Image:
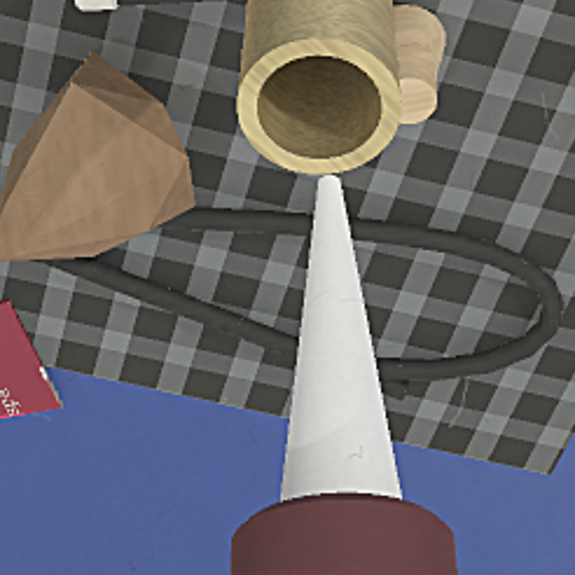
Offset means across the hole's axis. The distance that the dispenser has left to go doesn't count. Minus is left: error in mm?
1.1 mm
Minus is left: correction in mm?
-1.1 mm
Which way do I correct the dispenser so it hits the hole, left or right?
left
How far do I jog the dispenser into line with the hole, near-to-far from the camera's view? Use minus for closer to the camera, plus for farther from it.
-2.9 mm
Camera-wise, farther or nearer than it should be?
Farther
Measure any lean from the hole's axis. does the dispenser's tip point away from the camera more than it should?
no
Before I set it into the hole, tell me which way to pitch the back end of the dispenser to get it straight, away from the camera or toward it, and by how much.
Toward the camera by 18°
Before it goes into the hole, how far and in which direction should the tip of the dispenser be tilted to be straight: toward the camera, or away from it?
18° away from the camera
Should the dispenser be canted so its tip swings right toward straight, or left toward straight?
Right
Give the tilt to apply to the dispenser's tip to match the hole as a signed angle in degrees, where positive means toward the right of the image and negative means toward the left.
+2°
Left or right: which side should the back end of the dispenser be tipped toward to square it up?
Left
